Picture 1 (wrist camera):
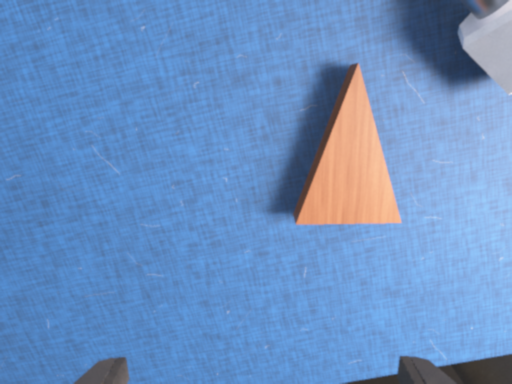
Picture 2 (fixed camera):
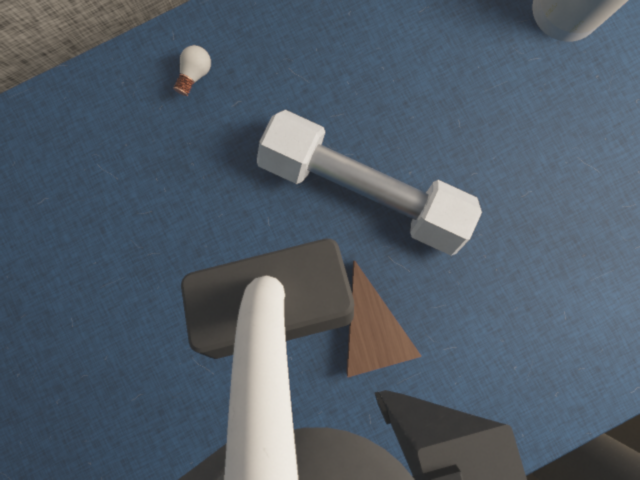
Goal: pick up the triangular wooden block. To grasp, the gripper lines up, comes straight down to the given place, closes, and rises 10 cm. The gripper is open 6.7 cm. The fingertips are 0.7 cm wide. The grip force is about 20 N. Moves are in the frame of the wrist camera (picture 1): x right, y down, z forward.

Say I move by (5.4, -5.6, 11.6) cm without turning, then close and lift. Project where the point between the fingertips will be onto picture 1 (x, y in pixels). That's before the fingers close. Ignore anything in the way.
(350, 171)

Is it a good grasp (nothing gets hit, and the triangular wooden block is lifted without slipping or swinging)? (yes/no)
yes

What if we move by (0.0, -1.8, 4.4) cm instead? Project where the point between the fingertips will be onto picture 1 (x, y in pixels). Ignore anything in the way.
(260, 259)

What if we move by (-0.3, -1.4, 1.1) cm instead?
(249, 296)
